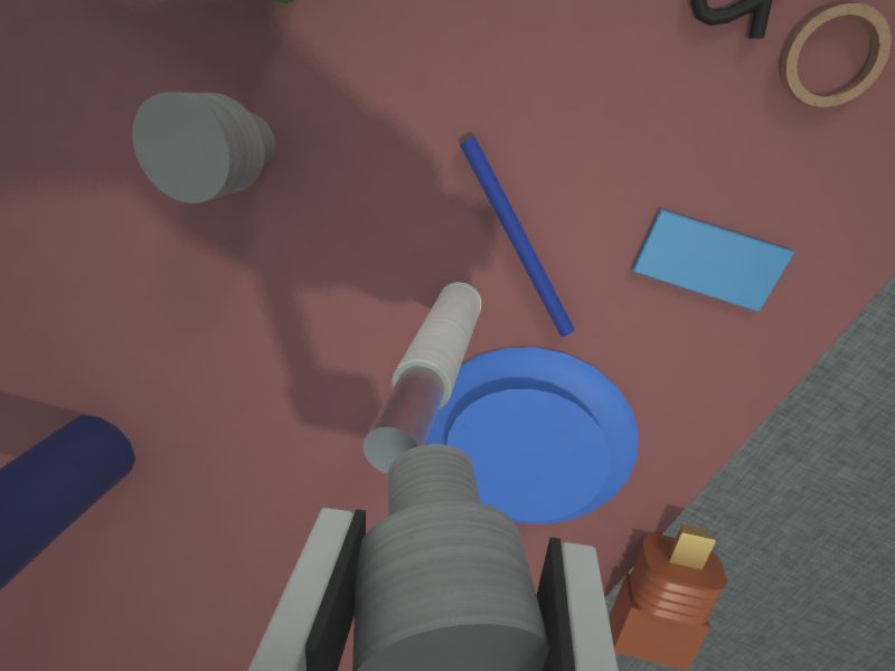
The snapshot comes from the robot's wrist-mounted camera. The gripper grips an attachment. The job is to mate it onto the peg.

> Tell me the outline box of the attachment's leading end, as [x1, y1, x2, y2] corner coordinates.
[387, 443, 472, 501]
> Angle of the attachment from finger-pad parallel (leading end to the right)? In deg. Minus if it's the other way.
-14
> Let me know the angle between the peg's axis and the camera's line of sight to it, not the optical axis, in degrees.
41
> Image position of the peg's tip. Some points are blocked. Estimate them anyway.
(391, 451)
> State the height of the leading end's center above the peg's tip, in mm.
4.1
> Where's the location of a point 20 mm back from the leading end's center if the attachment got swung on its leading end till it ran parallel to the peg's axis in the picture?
(412, 527)
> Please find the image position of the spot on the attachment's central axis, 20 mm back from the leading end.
(438, 537)
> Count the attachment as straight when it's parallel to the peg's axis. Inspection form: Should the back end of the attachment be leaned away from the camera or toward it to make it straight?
The back end should be leaned 4° toward the camera.
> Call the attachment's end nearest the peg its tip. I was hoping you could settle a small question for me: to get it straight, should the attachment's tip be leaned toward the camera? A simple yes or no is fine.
No
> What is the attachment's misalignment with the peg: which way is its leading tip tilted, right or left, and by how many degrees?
Left, 20 degrees
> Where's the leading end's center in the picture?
(430, 473)
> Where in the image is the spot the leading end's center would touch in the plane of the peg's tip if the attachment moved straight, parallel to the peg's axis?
(433, 464)
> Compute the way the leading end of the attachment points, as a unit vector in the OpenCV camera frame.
[-0.13, -0.57, 0.81]
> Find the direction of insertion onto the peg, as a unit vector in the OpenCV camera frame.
[0.17, -0.41, 0.89]
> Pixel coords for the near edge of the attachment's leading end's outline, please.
(444, 443)
